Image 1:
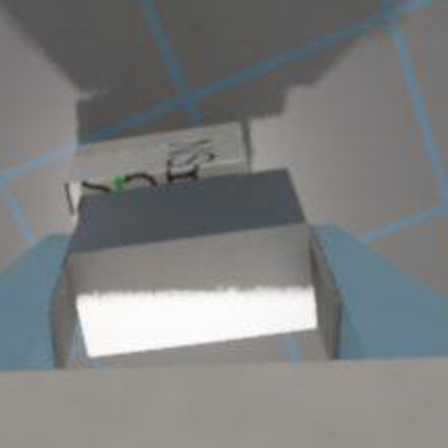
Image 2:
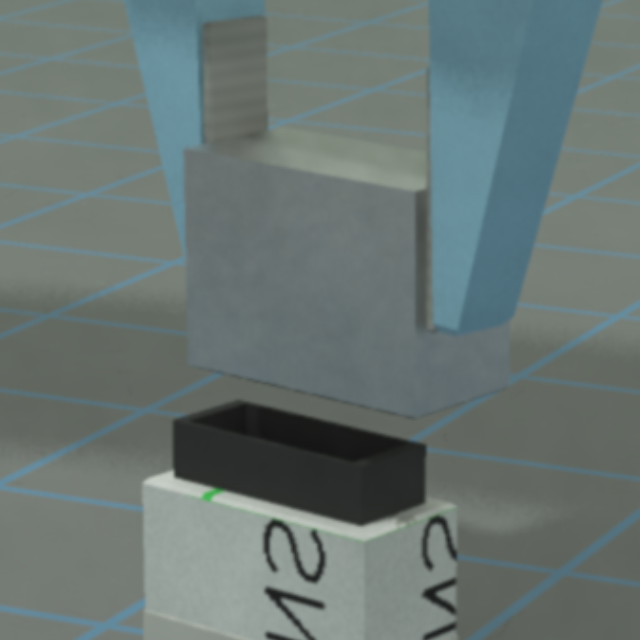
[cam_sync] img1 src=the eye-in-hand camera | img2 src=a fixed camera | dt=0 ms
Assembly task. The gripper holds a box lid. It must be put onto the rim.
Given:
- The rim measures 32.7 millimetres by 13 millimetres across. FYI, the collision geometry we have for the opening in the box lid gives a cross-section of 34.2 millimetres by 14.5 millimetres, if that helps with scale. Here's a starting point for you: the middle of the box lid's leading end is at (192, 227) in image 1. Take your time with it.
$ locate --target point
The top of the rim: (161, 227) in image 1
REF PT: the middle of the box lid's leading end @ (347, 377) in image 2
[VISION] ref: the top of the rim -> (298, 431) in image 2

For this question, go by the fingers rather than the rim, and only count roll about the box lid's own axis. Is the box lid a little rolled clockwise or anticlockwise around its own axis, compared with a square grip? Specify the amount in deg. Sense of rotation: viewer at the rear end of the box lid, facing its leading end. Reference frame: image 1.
anticlockwise, 6.2°
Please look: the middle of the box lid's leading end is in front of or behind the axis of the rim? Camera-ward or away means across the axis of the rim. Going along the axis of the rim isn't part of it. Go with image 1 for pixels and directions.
in front
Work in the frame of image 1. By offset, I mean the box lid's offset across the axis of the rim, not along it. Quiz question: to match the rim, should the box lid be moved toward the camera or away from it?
Away from it
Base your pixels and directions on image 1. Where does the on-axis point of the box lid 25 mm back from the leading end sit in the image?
(194, 281)
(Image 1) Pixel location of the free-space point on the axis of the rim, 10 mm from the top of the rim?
(160, 246)
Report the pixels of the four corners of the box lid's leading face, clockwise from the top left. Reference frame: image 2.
(187, 366), (285, 338), (509, 388), (414, 420)
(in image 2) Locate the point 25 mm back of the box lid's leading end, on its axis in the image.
(346, 187)
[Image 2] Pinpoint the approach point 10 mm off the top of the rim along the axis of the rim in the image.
(297, 357)
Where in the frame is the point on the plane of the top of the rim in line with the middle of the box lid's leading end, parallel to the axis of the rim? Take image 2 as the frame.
(347, 437)
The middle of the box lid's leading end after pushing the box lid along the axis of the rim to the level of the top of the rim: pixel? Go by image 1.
(191, 212)
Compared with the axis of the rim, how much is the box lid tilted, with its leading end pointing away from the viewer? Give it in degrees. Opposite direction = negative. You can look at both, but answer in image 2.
+0.2
